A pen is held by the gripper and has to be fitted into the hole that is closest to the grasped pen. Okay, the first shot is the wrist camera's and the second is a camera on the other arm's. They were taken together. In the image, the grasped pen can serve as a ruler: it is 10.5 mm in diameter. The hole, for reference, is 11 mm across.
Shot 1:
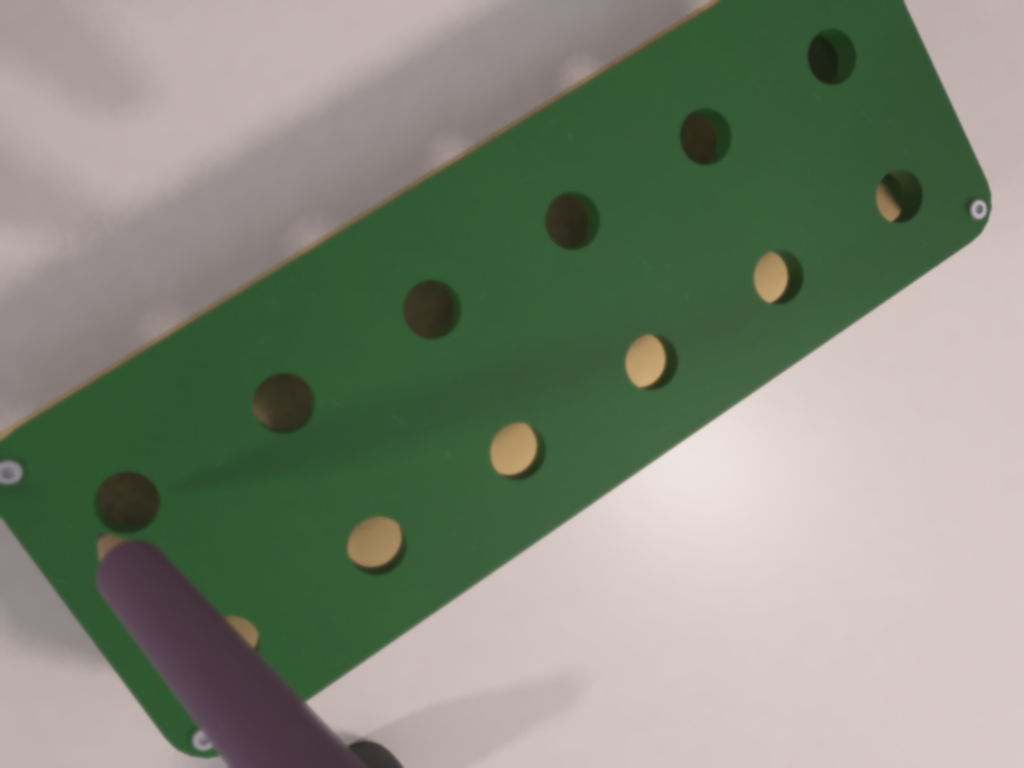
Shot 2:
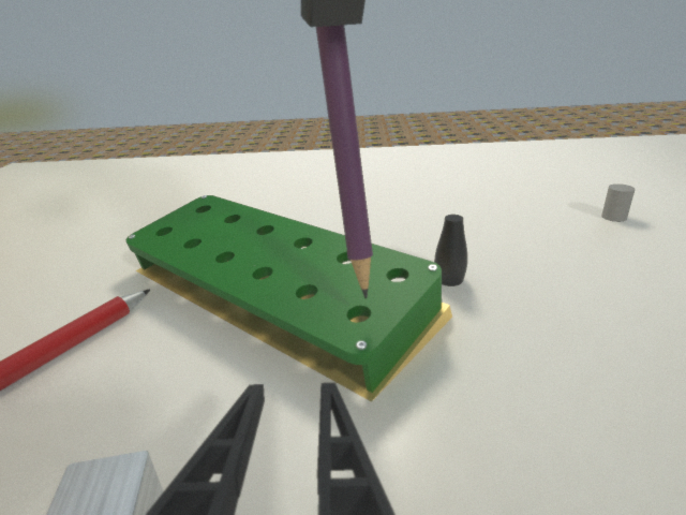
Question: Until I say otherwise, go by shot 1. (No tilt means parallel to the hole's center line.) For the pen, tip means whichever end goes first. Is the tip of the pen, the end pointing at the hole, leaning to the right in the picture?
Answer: No

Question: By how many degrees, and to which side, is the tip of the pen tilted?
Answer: 18° to the left

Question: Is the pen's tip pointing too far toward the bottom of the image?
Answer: No

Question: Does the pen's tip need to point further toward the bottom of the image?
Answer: Yes

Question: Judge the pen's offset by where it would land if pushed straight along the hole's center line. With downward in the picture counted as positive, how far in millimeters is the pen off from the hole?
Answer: +3 mm
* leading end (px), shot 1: (100, 535)
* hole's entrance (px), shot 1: (127, 502)
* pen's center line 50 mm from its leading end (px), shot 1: (199, 653)
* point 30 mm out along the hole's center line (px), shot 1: (114, 542)
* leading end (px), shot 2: (366, 298)
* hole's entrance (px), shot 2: (358, 313)
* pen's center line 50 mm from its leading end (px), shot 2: (350, 180)
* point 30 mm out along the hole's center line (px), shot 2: (349, 258)
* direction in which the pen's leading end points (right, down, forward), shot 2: [0.14, 0.96, 0.26]
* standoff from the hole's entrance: 10 mm
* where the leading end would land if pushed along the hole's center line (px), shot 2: (368, 316)
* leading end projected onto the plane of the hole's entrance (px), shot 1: (105, 521)
